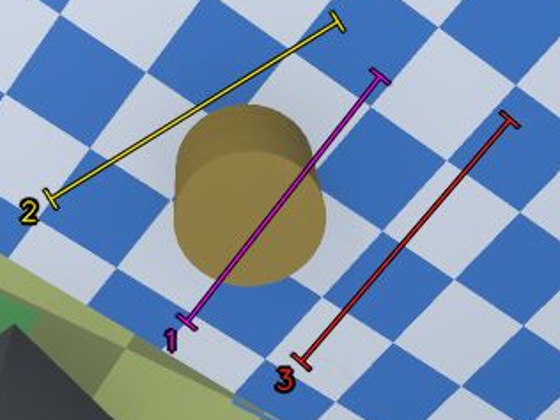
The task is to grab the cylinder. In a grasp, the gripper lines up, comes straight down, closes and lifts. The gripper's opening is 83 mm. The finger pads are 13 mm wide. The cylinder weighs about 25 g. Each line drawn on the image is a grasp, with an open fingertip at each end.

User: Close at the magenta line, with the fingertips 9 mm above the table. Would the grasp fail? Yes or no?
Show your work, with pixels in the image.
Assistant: Open fingertips: [186, 322] and [380, 76]
Way in: clear.
The fingers overlap it by 19 mm from their tips.
Width at the pads: 33 mm
Once gripped, the pads press on it about 10° from head-on.
Weight: about 25 g
Center of mass: [247, 193], 11 mm horizontally from the middle of where it's gripped
The pads can hold that.
Answer: No
